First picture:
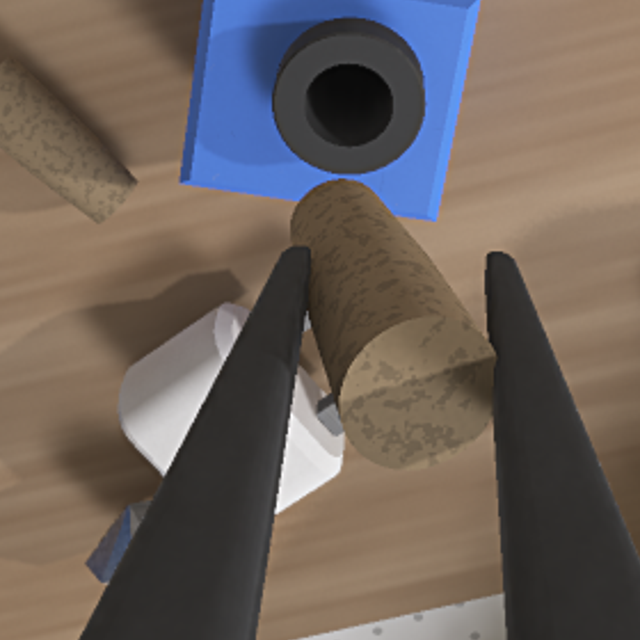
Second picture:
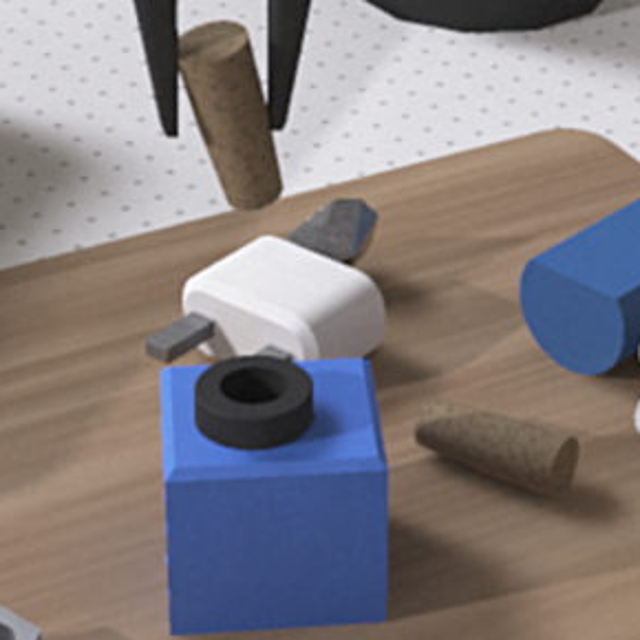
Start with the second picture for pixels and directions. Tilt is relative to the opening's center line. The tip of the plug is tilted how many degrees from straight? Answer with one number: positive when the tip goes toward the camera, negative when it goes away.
-6°
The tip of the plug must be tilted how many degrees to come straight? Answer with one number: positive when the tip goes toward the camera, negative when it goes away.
+6°
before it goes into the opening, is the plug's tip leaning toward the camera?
no
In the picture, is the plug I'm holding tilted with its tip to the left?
No
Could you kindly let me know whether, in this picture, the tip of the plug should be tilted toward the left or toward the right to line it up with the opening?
The tip should be tilted toward the left.
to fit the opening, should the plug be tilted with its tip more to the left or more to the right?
left
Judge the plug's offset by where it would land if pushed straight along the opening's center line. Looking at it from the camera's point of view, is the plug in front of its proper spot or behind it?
front
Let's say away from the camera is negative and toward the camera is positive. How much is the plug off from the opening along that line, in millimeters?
+3.7 mm
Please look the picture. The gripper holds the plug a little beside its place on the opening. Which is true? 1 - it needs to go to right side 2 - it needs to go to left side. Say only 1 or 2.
2
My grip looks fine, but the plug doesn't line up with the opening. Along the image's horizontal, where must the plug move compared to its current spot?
To the left of it.
